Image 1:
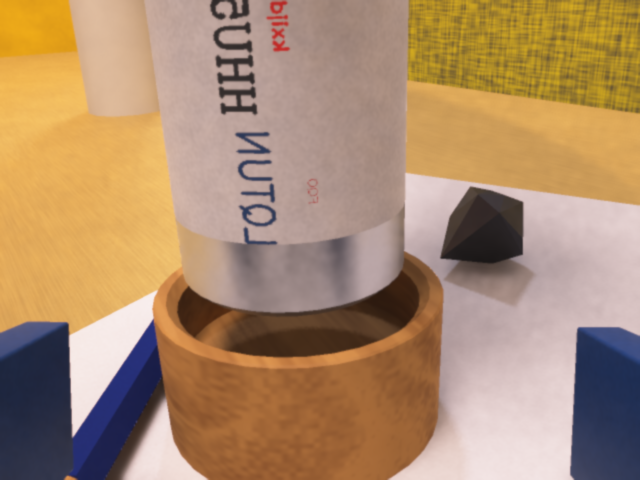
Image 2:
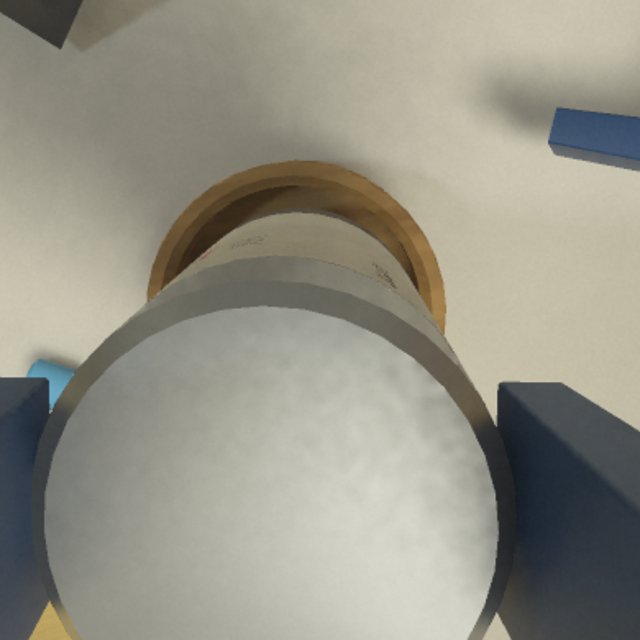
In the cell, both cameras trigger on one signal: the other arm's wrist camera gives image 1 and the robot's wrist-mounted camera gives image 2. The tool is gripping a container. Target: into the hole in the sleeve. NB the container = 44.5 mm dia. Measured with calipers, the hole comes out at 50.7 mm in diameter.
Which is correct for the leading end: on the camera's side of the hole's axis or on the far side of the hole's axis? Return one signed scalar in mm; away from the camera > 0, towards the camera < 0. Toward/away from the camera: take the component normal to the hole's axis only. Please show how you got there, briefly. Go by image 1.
Leading end at (294, 267), hole at (298, 285)
Gap along the axis ≈ 5.1 mm
Pushed straight in, it lands at (295, 289)
Its miss has a component of 3.3 px towards the camera
Scale that way ≈ 2.13 px/mm
Offset = 3.3 / 2.13 = 1.5 mm
=> -1.5
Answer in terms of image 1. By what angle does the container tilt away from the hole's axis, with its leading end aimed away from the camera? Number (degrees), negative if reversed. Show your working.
Leading end at (294, 267)
30 mm back along its center line: (285, 121)
If it were straight, that would be at (286, 120)
The difference has a component of 0.4 px towards the camera
At about 1.05 px/mm, that's 0.4 / 1.05 = 0.4 mm
Its rear end leans asin(0.4 / 30) = 1° that way, so its leading end points away from the camera
=> 1
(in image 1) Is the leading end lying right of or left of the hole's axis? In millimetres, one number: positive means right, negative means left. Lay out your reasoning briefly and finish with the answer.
Leading end at (294, 267), hole at (298, 285)
Gap along the axis ≈ 5.1 mm
Pushed straight in, it lands at (295, 289)
Its miss has a component of 2.8 px left
Scale that way ≈ 4.78 px/mm
Offset = 2.8 / 4.78 = 0.6 mm
=> -0.6
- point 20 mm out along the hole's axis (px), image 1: (293, 195)
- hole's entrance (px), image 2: (294, 312)
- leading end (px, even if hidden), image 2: (300, 321)
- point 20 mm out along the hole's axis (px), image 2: (288, 332)
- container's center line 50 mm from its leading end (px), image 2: (289, 389)
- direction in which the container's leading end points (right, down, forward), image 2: [0.07, -0.13, 0.99]
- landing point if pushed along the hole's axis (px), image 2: (301, 316)
